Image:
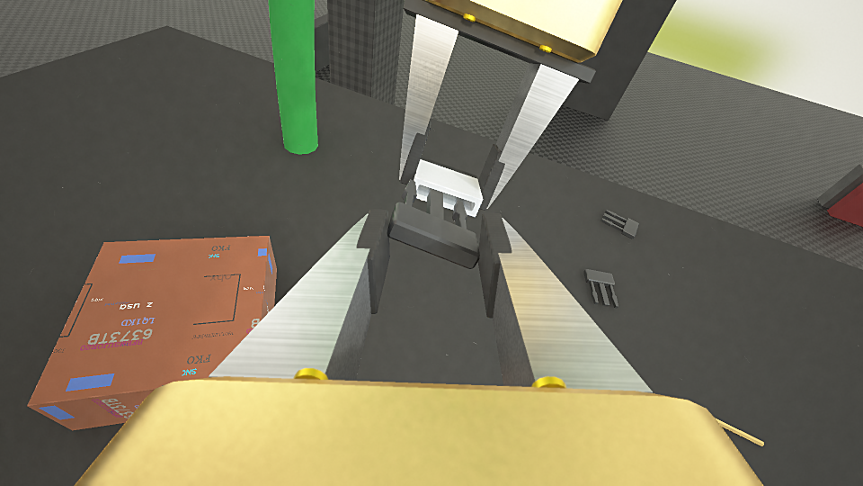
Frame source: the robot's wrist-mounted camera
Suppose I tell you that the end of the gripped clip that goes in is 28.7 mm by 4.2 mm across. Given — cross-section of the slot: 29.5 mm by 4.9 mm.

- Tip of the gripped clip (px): x=435, y=194
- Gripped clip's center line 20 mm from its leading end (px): x=434, y=213
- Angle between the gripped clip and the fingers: 1 degree
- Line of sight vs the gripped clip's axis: 22 degrees
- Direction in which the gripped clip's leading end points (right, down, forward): [0.01, -0.49, 0.87]
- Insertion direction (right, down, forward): [0.02, -0.49, 0.87]
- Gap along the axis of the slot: 15 mm
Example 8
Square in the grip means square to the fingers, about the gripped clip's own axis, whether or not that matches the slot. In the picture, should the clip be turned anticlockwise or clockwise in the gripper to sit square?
anticlockwise
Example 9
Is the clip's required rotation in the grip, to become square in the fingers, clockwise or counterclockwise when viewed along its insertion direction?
Counterclockwise
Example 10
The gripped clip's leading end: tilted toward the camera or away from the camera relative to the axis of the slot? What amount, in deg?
0 degrees
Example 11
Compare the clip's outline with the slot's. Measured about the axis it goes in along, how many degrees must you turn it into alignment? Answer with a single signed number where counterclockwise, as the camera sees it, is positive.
+5 degrees
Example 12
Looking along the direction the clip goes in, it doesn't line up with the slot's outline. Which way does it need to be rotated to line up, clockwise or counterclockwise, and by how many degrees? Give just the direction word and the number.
counterclockwise 5
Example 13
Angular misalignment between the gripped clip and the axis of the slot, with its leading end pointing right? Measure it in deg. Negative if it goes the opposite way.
0
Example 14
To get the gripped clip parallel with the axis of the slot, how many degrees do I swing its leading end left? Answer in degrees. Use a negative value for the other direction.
0
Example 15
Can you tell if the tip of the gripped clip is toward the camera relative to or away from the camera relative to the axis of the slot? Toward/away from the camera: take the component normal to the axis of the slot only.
Toward
